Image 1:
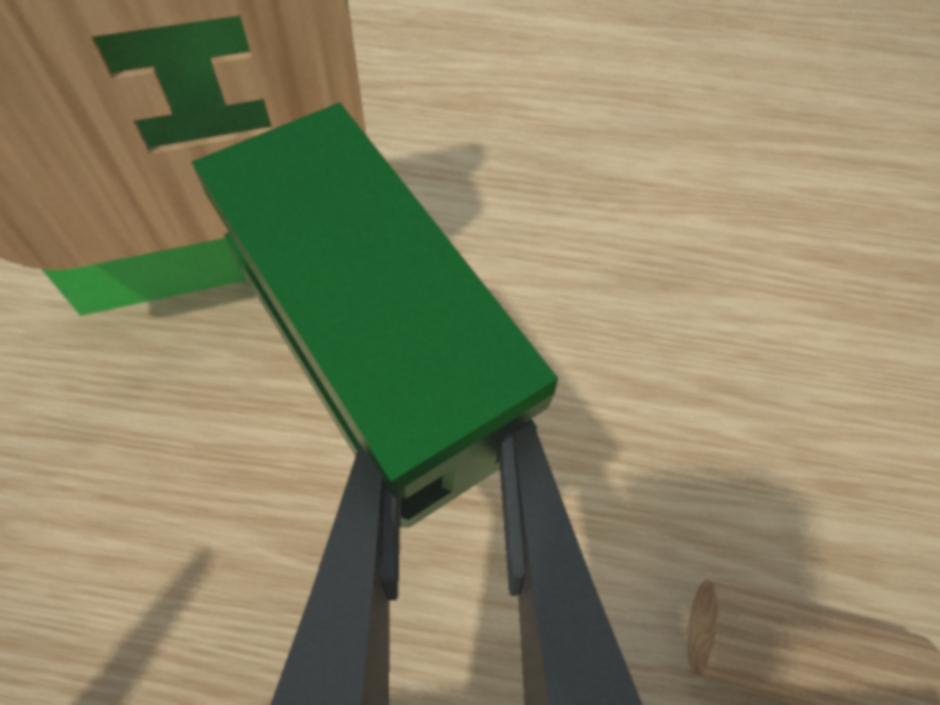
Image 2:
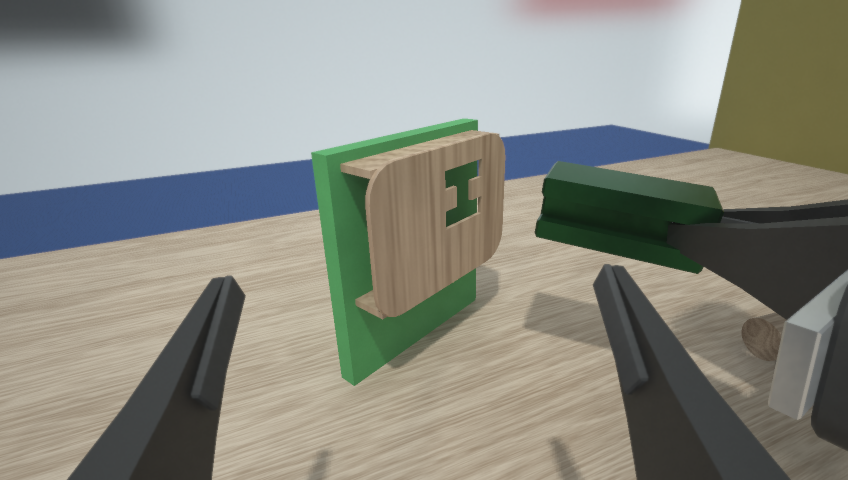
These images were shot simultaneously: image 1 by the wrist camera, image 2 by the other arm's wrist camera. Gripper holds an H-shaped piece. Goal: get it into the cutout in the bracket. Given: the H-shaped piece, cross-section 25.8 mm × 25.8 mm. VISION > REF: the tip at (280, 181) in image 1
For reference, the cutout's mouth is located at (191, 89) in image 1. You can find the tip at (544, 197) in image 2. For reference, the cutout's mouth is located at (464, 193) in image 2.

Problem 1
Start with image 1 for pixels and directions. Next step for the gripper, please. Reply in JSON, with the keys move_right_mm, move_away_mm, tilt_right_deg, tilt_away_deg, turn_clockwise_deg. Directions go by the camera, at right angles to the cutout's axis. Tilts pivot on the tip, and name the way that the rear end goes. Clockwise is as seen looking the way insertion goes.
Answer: {"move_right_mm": -13.1, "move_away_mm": 2.9, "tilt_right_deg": -18, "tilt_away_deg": -3, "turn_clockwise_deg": 0}
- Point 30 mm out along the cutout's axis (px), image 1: (204, 191)
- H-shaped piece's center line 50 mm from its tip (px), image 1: (431, 400)
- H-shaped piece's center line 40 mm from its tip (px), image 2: (646, 217)
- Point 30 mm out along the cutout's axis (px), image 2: (523, 207)
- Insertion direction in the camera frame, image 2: [-0.76, -0.24, 0.61]
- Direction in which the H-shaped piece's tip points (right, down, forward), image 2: [-0.91, -0.22, 0.34]
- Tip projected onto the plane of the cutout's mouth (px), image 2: (481, 184)
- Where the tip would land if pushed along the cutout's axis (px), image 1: (257, 73)
